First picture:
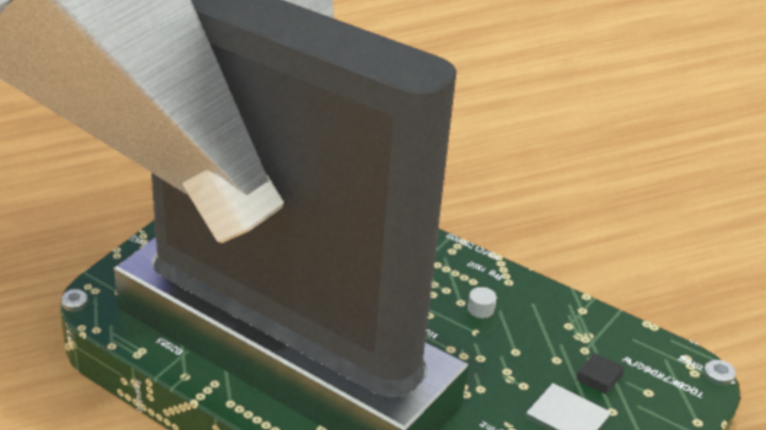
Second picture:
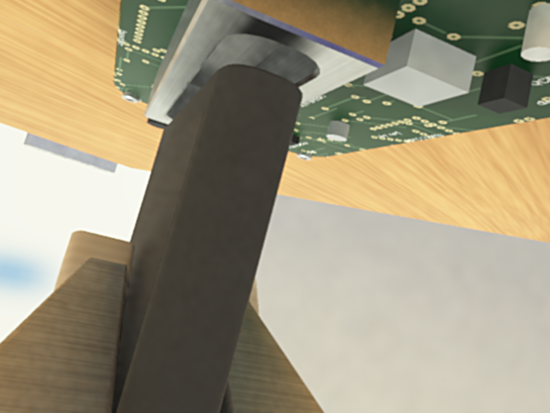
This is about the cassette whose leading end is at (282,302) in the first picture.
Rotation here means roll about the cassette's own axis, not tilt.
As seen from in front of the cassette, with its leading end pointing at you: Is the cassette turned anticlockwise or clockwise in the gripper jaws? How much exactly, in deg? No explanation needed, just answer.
clockwise, 3°

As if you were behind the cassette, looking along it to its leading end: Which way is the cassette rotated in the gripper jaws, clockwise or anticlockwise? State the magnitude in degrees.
anticlockwise, 3°

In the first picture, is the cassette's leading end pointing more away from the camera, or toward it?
away
